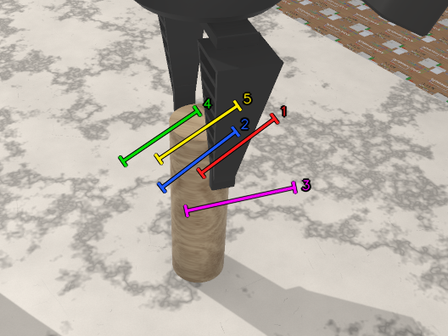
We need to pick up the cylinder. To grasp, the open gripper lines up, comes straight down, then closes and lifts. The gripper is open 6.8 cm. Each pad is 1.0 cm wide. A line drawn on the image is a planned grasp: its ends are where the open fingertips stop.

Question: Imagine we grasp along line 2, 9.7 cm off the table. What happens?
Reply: It's held firmly, and lifts cleanly.
